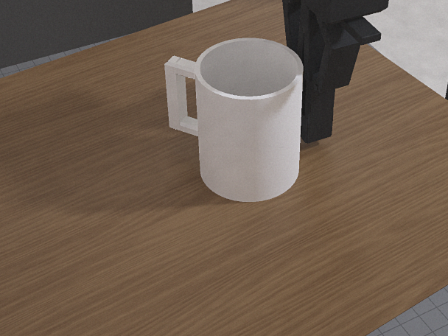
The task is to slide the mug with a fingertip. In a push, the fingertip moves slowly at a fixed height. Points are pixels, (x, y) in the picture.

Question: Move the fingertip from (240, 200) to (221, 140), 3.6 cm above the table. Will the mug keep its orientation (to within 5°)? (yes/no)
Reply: no
